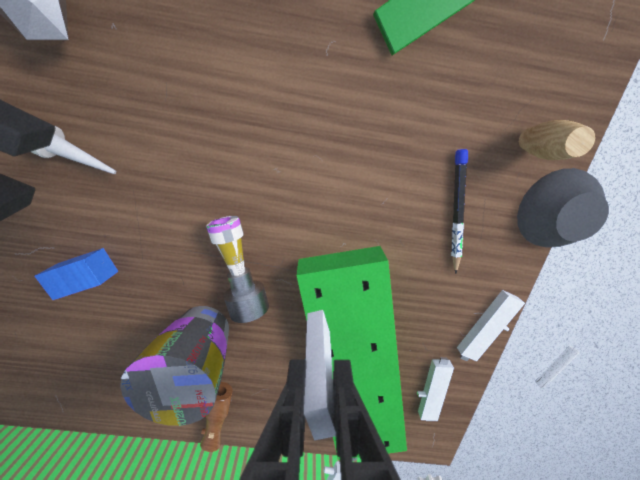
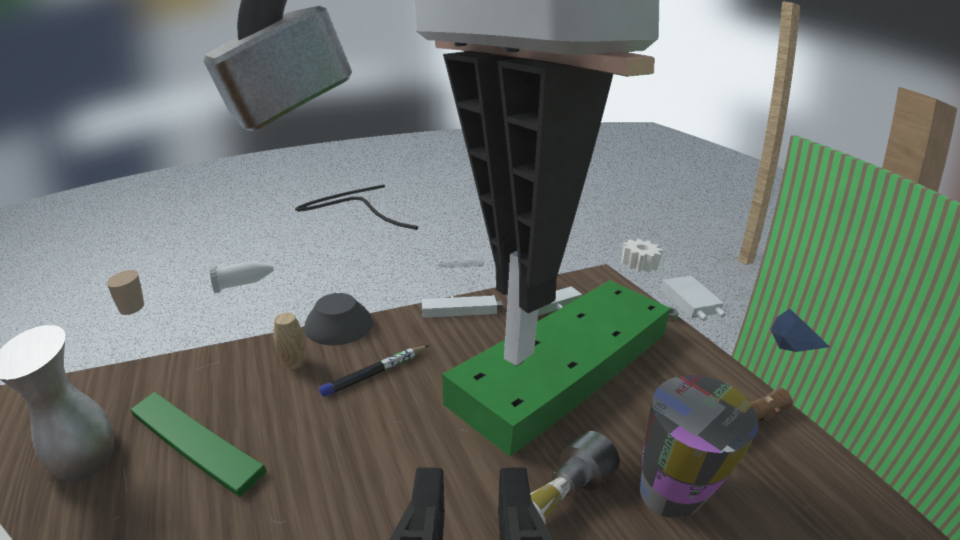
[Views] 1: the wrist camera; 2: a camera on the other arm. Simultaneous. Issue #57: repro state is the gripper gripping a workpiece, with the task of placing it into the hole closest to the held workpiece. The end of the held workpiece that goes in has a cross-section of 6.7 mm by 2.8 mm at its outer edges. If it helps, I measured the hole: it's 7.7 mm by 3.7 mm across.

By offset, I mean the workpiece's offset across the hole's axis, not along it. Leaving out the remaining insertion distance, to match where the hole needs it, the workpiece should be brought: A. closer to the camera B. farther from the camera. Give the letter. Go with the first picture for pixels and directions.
B

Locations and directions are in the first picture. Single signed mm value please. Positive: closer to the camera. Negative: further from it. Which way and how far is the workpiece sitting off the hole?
2
